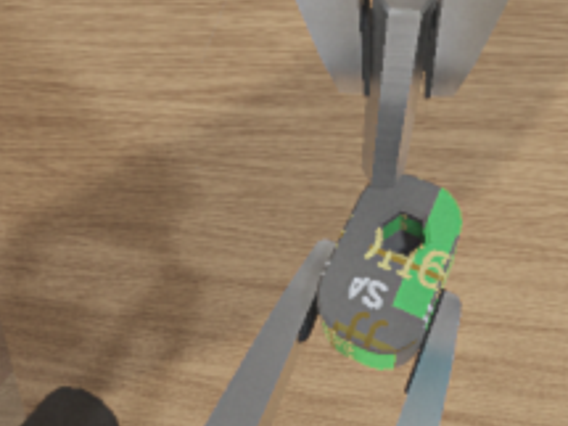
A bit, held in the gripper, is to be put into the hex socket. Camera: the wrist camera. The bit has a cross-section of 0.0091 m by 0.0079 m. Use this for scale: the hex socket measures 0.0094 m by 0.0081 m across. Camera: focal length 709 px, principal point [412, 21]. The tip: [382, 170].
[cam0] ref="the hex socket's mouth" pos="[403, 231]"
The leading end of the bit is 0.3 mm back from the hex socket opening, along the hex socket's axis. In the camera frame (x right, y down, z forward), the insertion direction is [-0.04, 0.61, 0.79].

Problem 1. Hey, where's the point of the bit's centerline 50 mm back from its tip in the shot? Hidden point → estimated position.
[400, 29]

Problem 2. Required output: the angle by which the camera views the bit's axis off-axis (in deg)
25°

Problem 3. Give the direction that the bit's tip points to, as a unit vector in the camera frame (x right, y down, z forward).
[-0.09, 0.59, 0.80]

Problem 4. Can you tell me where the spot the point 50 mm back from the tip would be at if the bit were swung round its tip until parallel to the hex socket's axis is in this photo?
[385, 24]

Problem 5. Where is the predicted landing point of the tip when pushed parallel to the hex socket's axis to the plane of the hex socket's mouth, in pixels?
[382, 170]

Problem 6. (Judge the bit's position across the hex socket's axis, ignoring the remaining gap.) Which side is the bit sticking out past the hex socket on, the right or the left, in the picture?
left

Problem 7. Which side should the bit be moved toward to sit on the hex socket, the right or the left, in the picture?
right

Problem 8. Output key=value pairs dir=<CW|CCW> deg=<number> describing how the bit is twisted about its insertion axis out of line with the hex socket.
dir=CCW deg=21

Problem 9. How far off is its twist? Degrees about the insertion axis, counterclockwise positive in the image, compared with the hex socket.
+21

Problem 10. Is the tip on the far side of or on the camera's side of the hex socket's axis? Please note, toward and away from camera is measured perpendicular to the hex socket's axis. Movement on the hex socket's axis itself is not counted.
far side

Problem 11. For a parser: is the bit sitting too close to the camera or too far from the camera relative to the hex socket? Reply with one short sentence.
It is too far from the camera.

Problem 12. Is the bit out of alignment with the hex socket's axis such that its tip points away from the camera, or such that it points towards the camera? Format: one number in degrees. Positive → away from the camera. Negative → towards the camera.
1

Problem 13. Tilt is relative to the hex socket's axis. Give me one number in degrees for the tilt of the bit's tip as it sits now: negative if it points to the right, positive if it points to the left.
+3°

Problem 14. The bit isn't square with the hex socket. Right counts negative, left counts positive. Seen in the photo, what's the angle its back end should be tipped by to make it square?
3°

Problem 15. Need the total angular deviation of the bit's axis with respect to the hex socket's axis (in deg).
3°

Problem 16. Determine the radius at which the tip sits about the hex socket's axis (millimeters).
13.6 mm
